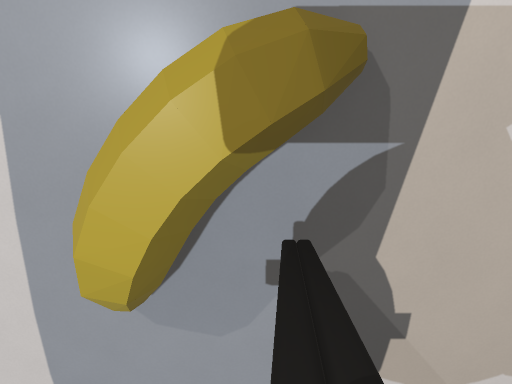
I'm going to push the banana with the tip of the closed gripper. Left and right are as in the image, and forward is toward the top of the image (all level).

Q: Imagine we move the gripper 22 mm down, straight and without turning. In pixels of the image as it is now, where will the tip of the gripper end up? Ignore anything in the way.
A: (287, 225)

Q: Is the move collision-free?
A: No
